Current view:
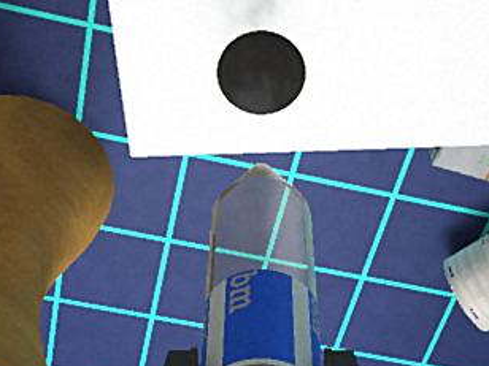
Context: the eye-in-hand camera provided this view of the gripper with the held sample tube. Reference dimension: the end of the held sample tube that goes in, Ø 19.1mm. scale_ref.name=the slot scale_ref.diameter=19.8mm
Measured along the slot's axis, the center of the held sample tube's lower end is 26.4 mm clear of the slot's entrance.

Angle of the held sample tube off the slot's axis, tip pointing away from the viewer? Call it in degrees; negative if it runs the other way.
0

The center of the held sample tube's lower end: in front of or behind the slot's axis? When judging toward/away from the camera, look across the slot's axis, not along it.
Behind

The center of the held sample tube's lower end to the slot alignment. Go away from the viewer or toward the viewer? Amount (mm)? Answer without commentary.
Toward, 9.0 mm
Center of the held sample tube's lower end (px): (261, 173)
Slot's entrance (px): (261, 74)
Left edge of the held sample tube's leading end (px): (249, 173)
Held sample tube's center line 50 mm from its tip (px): (261, 331)
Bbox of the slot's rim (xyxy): [215, 30, 306, 115]
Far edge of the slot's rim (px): (261, 115)
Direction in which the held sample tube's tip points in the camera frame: [0.00, -0.67, 0.75]
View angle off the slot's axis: 25°
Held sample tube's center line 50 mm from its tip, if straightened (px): (261, 331)
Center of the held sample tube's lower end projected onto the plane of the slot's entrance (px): (261, 111)
